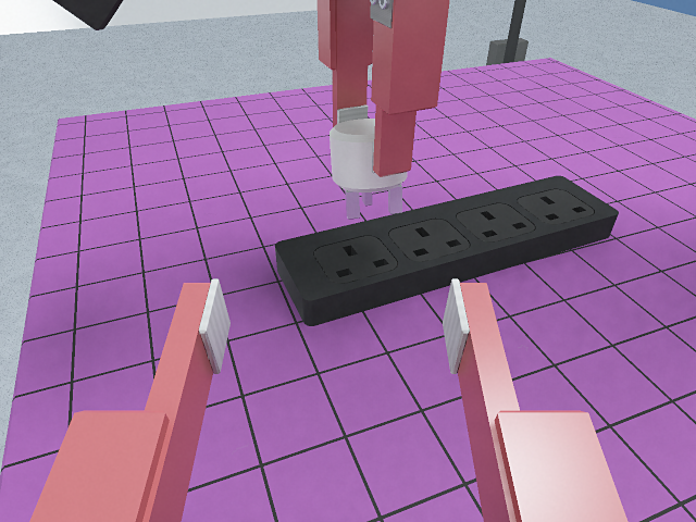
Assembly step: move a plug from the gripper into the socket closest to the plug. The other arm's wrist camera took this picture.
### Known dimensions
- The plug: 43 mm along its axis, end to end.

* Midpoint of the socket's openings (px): (355, 258)
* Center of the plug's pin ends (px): (370, 208)
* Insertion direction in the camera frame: [-0.01, 0.79, 0.61]
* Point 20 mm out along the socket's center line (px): (356, 228)
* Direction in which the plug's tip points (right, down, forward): [0.05, 0.88, 0.47]
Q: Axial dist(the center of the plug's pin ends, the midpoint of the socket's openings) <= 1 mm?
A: No
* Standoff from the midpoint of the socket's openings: 31 mm
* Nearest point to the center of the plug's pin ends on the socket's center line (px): (356, 210)
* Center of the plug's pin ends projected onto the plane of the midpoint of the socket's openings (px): (368, 255)
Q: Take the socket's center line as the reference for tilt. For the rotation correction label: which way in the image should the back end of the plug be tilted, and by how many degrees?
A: Right, 4°
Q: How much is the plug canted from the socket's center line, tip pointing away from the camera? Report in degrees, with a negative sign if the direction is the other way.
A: -10
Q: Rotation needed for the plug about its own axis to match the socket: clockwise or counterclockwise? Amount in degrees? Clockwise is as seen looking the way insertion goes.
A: Counterclockwise, 13°
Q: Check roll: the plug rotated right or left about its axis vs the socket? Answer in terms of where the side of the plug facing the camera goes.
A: Left
